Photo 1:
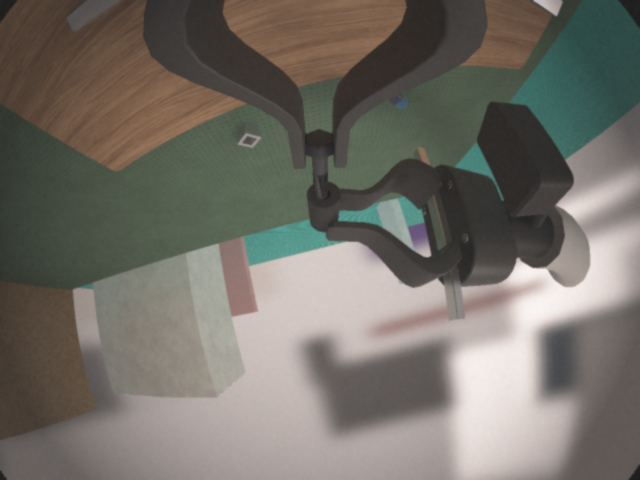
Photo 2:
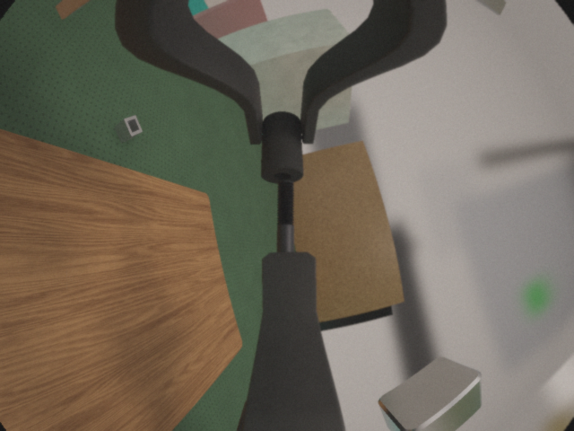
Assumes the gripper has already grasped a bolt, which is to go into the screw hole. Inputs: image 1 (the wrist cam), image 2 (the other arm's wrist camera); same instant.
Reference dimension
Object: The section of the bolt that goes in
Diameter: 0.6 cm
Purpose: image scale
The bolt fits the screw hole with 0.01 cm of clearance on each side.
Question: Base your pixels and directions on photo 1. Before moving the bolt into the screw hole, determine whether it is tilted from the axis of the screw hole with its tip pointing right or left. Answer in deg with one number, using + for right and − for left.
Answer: 0
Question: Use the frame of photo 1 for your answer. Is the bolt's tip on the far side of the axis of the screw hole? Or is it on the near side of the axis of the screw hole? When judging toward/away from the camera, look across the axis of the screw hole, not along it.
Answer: near side
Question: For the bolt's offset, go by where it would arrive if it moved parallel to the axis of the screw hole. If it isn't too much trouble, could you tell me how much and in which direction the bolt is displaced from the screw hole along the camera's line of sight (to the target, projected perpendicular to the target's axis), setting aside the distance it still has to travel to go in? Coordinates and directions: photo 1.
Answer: 1.3 mm toward the camera
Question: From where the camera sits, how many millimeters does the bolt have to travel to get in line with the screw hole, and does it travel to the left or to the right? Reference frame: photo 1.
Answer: 1.3 mm, to the right
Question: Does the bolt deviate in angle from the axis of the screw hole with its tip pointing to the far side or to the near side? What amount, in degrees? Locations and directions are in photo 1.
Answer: 1° to the near side
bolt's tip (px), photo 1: (320, 193)
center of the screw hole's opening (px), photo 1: (323, 193)
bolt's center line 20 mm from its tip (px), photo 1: (319, 162)
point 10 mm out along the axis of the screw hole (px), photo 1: (323, 180)
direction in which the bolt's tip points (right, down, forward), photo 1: [0.03, 0.40, 0.92]
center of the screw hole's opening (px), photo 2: (282, 176)
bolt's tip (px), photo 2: (285, 183)
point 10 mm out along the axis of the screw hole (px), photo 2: (282, 203)
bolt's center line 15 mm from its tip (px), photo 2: (285, 224)
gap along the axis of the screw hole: 2.0 mm
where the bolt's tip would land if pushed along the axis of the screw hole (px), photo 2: (285, 177)
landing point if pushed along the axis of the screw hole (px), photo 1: (320, 196)
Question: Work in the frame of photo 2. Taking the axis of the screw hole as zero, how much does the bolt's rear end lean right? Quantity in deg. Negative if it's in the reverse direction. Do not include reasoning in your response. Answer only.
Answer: -1
